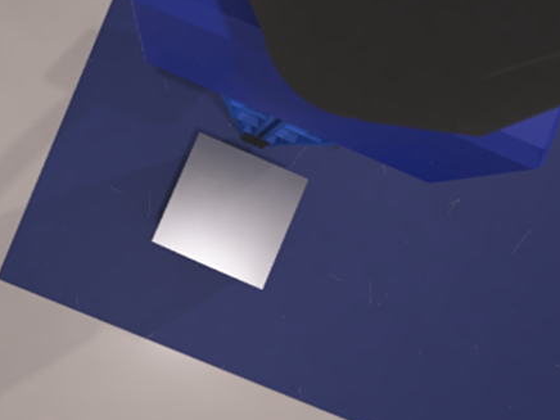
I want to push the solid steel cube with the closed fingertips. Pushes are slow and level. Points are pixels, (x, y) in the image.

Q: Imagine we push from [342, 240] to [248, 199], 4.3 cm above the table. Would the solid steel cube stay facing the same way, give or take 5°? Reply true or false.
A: false
